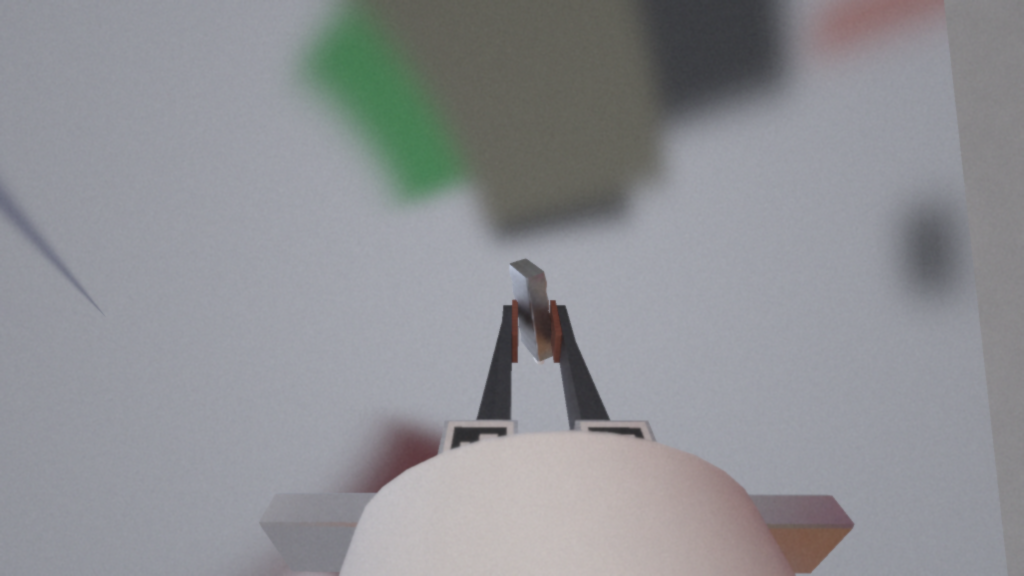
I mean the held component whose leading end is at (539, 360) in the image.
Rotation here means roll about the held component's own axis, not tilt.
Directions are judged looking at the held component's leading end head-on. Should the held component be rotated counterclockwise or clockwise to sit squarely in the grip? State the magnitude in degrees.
Counterclockwise, 23.7°
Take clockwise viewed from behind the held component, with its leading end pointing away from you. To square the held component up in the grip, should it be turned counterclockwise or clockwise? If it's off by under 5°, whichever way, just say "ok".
Clockwise
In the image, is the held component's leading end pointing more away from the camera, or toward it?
Away
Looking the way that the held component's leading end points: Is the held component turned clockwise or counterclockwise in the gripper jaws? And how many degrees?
Counterclockwise, 23.7°
